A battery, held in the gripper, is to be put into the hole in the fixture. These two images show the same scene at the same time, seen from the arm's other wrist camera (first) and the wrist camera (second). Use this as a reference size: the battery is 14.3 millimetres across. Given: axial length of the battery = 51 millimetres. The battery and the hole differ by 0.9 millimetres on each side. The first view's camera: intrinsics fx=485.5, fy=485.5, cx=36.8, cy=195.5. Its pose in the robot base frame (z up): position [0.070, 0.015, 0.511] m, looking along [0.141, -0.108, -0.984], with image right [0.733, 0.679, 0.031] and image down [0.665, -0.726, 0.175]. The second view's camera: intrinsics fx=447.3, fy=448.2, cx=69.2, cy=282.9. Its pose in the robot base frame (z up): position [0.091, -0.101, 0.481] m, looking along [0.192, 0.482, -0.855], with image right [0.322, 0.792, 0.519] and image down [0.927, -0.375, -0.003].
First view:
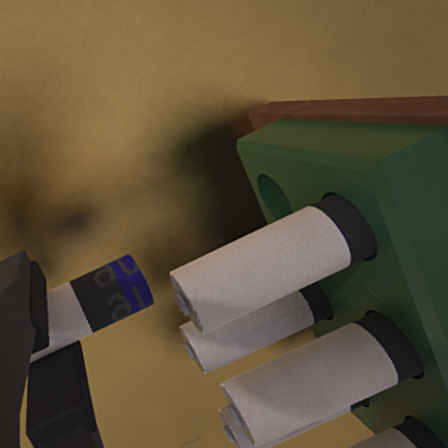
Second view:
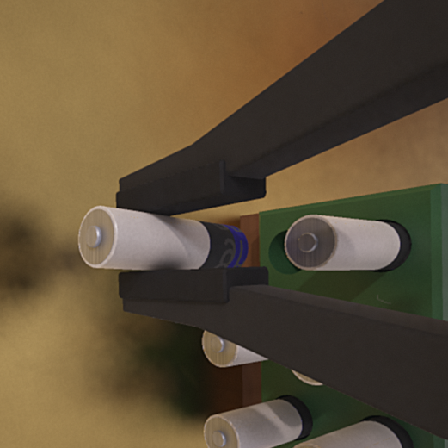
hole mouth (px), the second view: [288, 252]
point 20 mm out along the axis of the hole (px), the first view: [207, 232]
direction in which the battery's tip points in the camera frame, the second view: [0.82, 0.02, 0.58]
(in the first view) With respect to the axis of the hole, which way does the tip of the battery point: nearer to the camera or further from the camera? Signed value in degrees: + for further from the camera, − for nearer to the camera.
+4.6
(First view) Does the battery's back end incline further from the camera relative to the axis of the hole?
no
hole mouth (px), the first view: [274, 200]
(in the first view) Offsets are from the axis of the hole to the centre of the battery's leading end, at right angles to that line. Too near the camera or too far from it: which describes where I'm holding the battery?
Too near the camera.
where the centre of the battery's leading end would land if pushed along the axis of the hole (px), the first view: [290, 207]
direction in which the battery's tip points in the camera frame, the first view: [0.91, -0.42, 0.03]
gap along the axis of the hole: 42.1 mm
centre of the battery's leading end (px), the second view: [227, 249]
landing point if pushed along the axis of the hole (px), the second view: [309, 252]
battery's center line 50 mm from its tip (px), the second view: [95, 236]
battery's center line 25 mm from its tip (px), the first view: [54, 319]
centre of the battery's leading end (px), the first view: [141, 278]
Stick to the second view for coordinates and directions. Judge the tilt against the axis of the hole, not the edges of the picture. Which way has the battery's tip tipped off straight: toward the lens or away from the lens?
Away from the lens, by 3.9°.
